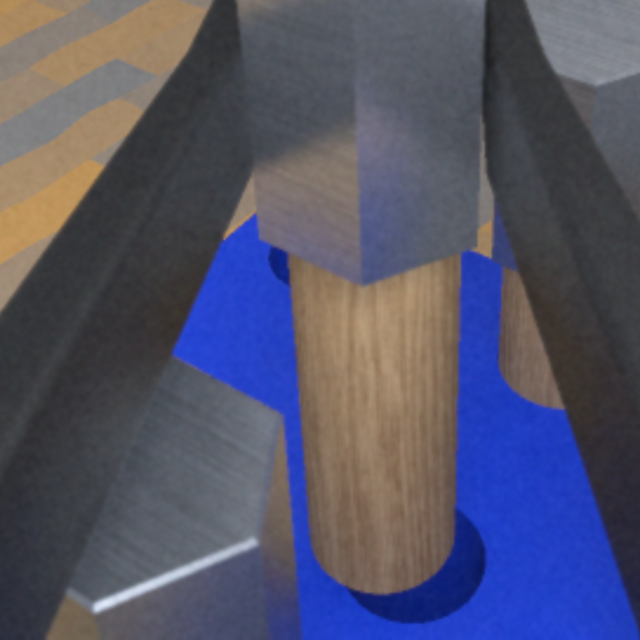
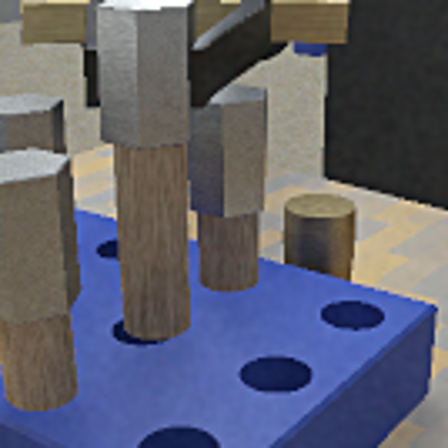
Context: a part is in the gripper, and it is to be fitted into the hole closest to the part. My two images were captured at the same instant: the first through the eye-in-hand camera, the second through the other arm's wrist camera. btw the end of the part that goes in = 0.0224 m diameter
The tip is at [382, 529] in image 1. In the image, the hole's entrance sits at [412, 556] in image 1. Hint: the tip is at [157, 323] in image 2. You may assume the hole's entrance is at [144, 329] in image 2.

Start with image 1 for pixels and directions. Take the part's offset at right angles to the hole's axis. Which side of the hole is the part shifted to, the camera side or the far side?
The far side, 2.6 mm.

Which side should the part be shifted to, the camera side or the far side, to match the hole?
The camera side, 2.6 mm.

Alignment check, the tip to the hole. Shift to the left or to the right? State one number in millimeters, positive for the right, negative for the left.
4.6

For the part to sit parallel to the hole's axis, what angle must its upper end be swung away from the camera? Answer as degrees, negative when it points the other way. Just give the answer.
0

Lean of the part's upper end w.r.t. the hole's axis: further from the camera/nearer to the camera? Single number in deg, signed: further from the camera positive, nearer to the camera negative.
0
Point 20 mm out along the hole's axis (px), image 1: [412, 471]
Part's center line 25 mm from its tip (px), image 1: [379, 418]
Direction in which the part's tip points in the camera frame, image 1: [0.00, 0.83, 0.55]
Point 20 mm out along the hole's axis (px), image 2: [141, 274]
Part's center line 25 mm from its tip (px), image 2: [153, 254]
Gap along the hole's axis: 3.4 mm
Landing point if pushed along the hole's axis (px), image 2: [157, 332]
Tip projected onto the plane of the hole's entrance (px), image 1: [382, 542]

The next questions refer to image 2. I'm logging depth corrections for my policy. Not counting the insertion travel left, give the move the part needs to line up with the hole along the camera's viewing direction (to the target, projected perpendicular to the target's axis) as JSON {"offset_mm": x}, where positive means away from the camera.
{"offset_mm": 3.1}

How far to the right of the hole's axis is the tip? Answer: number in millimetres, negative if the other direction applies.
4.2
